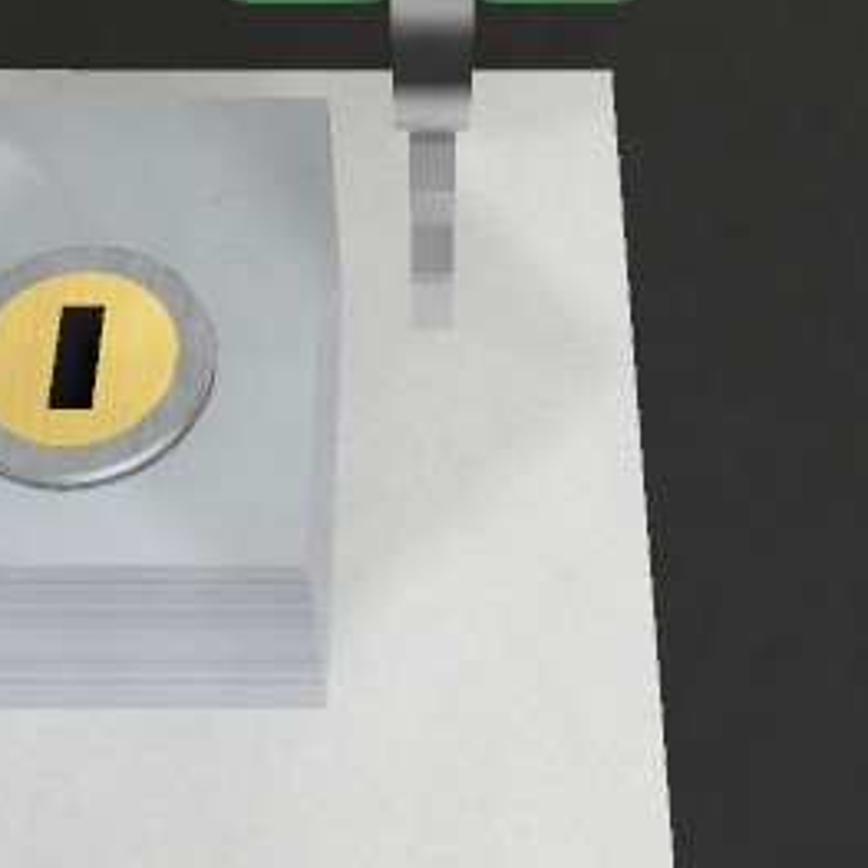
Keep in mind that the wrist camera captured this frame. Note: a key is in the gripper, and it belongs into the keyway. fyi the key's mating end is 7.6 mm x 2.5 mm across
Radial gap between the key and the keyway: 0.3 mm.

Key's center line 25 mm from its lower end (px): (432, 59)
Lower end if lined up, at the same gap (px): (57, 297)
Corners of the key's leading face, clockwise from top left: (413, 300), (451, 300), (451, 330), (412, 330)
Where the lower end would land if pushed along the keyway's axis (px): (432, 373)
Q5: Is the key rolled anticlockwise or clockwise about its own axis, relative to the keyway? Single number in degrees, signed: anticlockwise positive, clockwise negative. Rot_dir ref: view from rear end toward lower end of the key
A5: 0.0
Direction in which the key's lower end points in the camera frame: [0.00, 0.58, 0.82]
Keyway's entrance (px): (77, 356)
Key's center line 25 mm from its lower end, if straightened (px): (432, 59)
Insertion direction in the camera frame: [0.00, 0.58, 0.82]
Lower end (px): (432, 315)
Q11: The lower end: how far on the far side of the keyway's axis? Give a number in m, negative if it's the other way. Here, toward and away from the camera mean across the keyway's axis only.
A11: -0.006
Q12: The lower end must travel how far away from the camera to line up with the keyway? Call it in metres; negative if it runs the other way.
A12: +0.006
